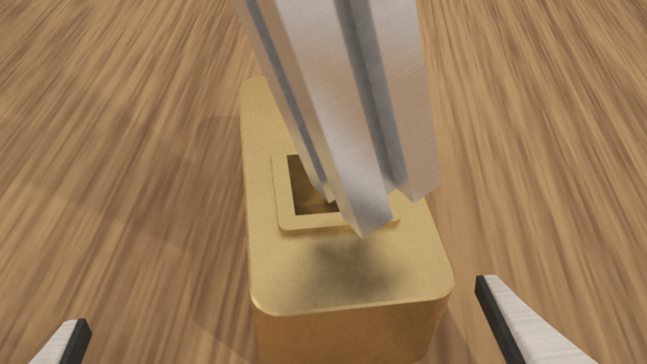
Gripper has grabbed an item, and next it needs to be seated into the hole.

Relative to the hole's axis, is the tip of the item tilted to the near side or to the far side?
Far side

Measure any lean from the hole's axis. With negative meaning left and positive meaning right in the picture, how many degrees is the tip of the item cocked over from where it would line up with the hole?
17°

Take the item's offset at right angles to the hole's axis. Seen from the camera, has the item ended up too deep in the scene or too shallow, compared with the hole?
Too shallow

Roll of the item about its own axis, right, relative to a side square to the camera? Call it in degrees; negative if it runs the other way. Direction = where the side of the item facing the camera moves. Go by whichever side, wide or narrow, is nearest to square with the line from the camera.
24

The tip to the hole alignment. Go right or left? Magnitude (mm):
Left, 9.5 mm

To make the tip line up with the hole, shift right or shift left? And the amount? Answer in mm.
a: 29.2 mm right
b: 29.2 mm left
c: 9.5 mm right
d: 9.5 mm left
d

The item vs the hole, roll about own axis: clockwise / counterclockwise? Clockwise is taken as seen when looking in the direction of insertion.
Counterclockwise

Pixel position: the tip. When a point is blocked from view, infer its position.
(374, 183)

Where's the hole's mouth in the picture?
(332, 180)

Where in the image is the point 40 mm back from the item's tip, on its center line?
(324, 18)

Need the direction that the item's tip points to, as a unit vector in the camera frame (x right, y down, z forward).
[0.26, 0.64, 0.72]

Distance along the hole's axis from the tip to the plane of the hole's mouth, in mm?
12.8 mm

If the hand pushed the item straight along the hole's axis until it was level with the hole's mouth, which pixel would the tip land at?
(367, 222)
